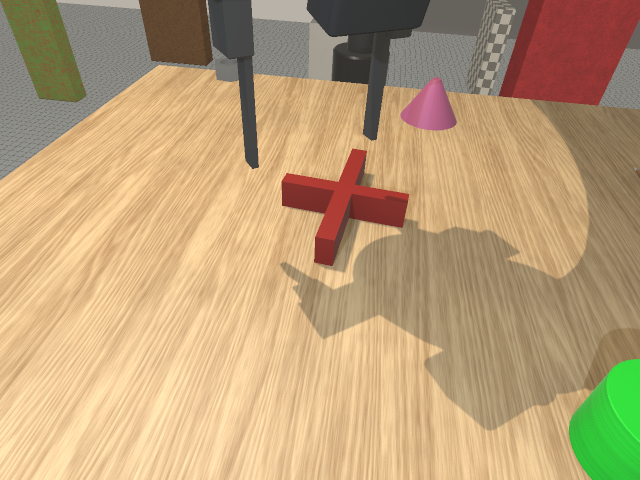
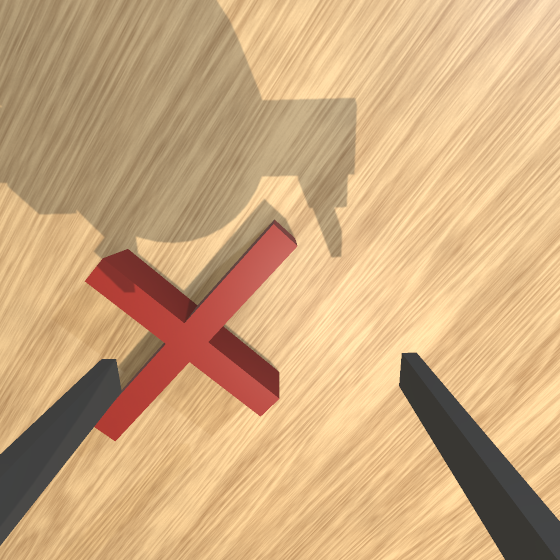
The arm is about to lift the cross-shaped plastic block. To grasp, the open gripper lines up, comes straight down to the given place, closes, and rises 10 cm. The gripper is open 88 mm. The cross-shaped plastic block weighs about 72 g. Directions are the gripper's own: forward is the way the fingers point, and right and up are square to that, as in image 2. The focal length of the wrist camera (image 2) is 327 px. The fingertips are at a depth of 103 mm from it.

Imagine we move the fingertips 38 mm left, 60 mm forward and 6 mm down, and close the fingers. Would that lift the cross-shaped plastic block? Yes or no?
Yes
